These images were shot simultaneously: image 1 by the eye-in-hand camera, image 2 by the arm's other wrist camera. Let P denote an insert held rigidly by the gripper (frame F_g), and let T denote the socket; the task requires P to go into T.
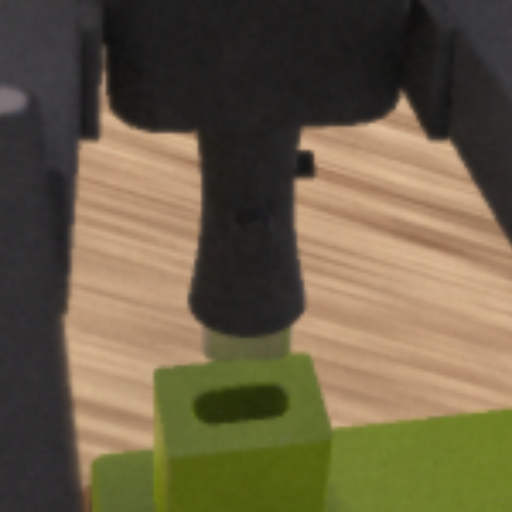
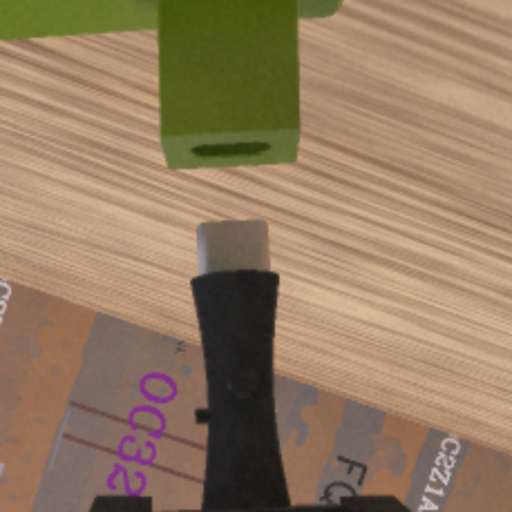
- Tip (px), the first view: [246, 348]
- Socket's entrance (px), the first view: [241, 402]
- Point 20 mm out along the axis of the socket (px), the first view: [246, 289]
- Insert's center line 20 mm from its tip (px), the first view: [247, 226]
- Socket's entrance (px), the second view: [230, 150]
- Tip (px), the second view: [232, 224]
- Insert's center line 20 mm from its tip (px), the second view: [238, 355]
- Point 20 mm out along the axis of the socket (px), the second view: [233, 280]
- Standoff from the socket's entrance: 11.8 mm
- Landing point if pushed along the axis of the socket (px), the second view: [230, 146]
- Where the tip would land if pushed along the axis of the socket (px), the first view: [243, 413]

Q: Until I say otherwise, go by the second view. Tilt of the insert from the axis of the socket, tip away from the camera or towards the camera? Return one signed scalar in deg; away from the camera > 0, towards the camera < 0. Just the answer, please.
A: 0

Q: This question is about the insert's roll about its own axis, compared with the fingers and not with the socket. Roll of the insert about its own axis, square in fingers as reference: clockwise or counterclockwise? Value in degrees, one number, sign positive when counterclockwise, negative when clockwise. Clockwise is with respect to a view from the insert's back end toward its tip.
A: 0

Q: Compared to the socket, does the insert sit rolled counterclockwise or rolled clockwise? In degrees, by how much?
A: 6 degrees clockwise

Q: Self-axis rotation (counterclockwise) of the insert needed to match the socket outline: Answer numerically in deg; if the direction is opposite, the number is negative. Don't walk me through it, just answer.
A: 6

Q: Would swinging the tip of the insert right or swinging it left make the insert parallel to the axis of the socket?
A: Right
